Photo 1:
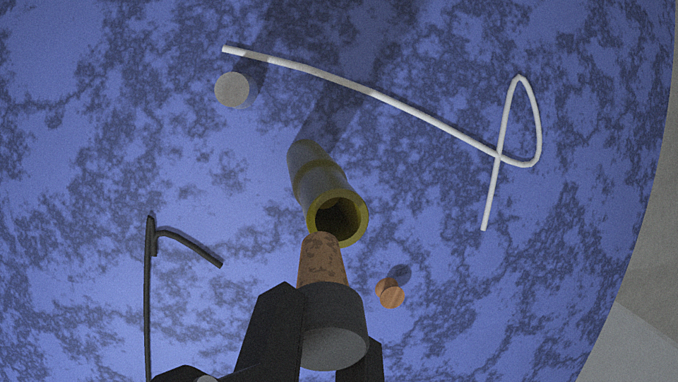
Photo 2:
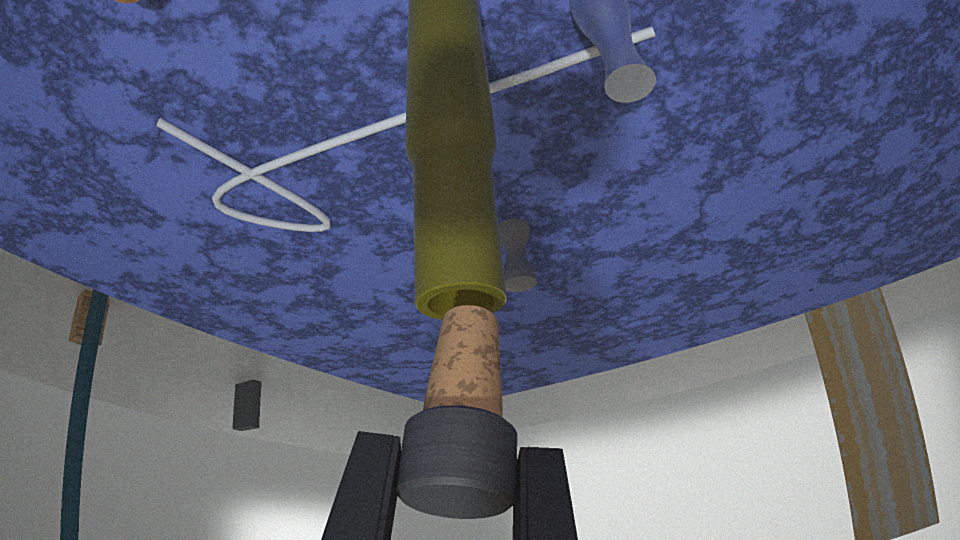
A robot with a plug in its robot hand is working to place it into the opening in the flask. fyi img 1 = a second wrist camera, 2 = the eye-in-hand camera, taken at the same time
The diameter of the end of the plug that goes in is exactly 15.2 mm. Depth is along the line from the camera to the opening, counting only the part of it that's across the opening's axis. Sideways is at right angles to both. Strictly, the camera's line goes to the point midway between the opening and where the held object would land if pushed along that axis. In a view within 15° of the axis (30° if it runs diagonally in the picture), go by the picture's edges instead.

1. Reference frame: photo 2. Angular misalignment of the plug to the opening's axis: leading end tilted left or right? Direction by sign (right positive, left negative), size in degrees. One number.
7
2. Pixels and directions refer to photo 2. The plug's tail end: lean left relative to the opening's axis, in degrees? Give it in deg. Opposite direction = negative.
7
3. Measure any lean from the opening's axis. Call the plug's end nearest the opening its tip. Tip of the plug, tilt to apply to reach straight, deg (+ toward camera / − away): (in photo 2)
16°
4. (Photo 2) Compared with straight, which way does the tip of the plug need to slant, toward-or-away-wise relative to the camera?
Toward the camera
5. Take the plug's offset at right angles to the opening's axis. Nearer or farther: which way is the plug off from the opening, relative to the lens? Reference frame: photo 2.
Nearer
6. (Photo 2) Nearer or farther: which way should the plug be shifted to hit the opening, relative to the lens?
Farther
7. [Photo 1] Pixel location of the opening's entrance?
(338, 219)
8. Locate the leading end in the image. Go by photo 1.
(320, 246)
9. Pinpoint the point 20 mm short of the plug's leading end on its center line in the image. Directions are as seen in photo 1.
(322, 291)
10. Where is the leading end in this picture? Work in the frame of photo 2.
(470, 323)
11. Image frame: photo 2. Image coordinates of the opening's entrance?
(461, 304)
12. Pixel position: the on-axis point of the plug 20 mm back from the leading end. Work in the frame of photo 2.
(463, 403)
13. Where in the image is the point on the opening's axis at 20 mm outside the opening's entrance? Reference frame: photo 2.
(466, 384)
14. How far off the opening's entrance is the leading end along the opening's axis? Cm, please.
0.88 cm
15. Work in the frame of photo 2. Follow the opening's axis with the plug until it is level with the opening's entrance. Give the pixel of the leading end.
(467, 286)
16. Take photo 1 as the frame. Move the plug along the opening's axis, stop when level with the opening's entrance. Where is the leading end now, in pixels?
(316, 236)
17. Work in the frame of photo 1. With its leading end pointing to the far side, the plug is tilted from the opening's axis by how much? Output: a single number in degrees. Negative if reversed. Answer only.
-14
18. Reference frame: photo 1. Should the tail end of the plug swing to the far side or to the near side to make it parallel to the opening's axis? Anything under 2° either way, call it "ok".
Near side
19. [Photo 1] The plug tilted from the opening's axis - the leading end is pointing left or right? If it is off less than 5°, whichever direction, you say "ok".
Right
